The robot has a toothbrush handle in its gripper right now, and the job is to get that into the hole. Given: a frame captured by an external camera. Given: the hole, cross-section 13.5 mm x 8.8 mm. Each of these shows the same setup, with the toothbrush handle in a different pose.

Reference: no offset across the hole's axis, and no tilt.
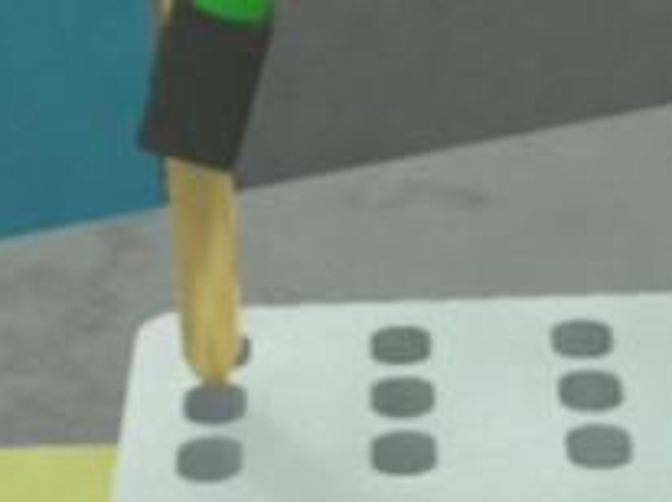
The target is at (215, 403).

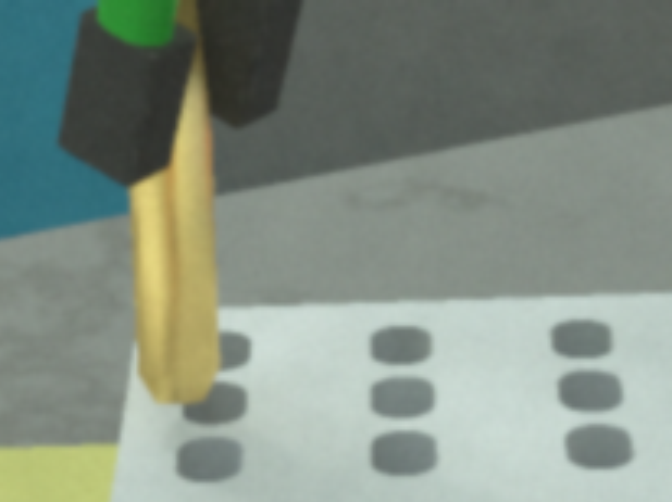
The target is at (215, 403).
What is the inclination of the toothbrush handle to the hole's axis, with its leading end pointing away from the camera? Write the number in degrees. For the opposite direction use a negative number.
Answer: -18

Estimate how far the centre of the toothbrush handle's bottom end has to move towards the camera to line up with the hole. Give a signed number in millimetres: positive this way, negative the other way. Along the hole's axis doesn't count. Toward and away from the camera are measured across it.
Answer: -4.1

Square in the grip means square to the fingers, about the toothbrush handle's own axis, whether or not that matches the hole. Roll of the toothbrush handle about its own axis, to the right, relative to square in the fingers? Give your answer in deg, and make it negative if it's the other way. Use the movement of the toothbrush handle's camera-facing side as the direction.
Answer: -4

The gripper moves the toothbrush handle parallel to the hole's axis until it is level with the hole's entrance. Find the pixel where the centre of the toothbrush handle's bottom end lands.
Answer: (181, 418)

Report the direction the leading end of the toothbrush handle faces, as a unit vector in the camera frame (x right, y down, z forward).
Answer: [0.03, 0.97, 0.26]

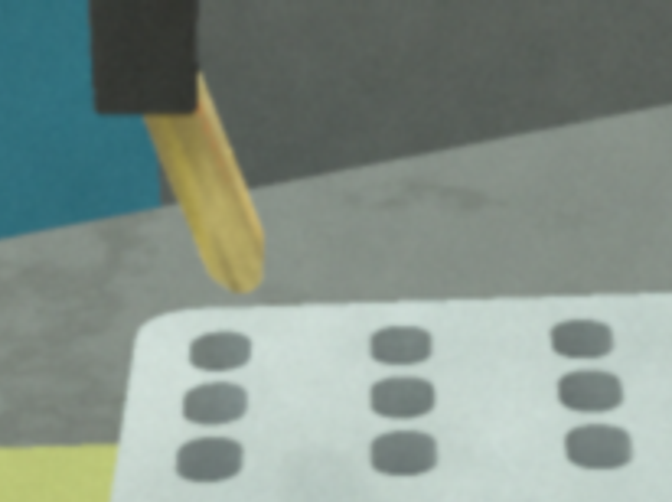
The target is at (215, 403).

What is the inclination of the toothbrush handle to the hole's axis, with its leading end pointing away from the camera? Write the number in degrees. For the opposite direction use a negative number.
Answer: 11

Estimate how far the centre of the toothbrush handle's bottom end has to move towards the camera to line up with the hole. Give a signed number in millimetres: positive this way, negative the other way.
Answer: 1.3

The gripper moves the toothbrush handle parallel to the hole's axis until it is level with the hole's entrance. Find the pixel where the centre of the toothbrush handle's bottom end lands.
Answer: (253, 396)

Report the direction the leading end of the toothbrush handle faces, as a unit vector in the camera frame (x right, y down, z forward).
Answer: [0.30, 0.68, 0.67]

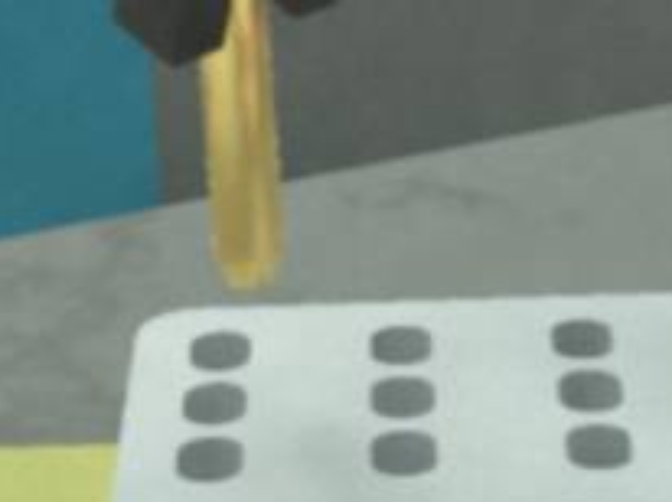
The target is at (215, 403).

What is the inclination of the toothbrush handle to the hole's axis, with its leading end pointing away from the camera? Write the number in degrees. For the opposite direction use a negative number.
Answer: -10

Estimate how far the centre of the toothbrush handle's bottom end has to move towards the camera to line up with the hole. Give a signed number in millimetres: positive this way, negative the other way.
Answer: 3.9

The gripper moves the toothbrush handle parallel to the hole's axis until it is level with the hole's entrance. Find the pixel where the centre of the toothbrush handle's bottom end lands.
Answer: (258, 388)

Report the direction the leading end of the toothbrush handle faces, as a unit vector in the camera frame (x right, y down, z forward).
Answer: [0.06, 0.92, 0.39]

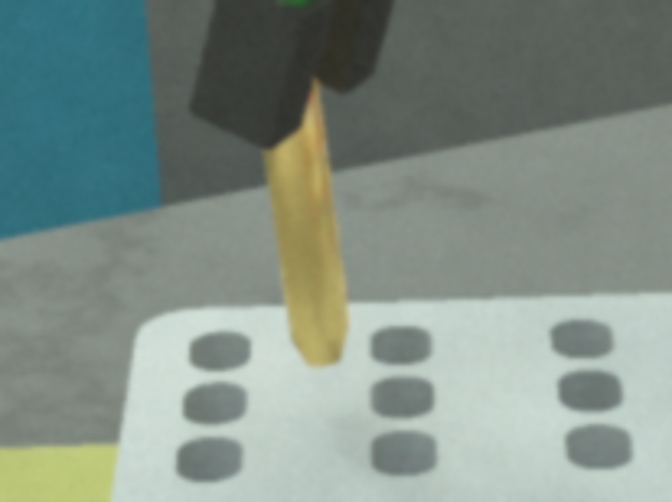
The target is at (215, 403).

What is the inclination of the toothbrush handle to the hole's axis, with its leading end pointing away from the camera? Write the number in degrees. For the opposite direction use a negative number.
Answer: -9

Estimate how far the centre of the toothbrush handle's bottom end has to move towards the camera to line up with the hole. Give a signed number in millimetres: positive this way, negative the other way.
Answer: -2.4

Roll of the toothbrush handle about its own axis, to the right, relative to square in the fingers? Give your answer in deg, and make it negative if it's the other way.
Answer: 24

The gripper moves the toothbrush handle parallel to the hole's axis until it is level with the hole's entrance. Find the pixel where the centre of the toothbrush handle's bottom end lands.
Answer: (326, 404)

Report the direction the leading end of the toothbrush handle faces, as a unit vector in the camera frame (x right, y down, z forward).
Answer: [0.13, 0.91, 0.40]

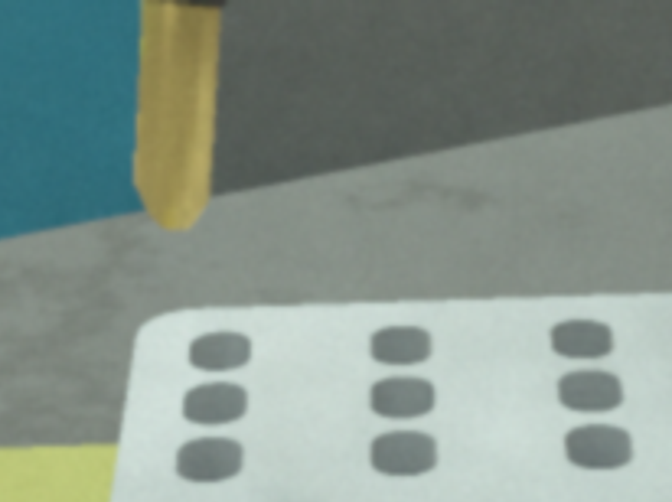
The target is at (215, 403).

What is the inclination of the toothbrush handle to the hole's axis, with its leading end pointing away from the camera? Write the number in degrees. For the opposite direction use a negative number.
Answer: 3

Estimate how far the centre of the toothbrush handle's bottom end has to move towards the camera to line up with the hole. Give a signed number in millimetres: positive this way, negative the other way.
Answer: 0.6

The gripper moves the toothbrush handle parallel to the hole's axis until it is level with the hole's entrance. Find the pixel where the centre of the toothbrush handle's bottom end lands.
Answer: (184, 403)

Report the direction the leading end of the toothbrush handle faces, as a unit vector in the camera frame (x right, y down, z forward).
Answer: [-0.08, 0.82, 0.57]
